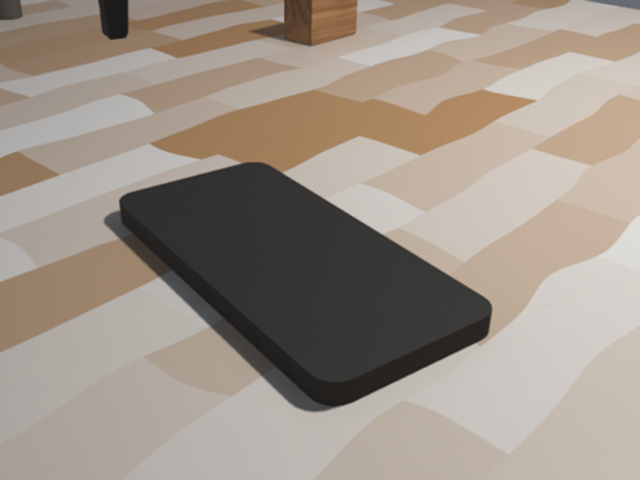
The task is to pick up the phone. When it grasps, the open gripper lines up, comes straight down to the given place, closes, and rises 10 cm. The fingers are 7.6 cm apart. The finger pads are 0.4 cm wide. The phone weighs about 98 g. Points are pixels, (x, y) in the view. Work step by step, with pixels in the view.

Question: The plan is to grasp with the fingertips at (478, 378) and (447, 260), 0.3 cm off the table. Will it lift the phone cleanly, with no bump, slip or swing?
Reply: Way in: clear.
The fingers overlap it by 0.7 cm from their tips.
They only catch its edge, so the first finger pushes it aside.
Answer: No.
